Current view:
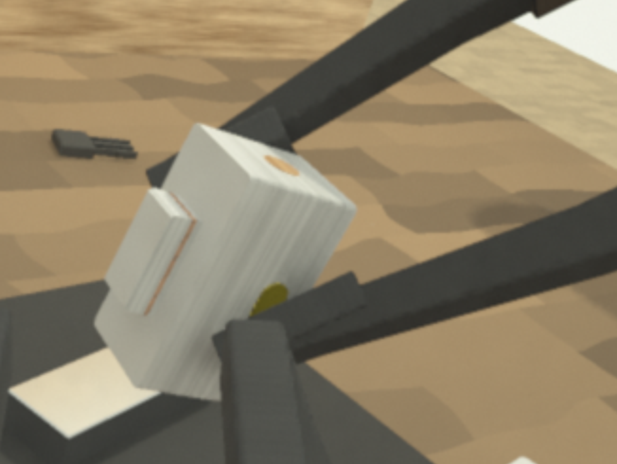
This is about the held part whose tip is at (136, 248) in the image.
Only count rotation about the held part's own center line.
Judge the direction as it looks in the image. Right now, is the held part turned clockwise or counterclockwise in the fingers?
counterclockwise
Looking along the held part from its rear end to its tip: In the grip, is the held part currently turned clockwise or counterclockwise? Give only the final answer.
clockwise
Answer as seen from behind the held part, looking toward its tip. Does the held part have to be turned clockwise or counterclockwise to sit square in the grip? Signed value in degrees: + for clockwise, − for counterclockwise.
-23
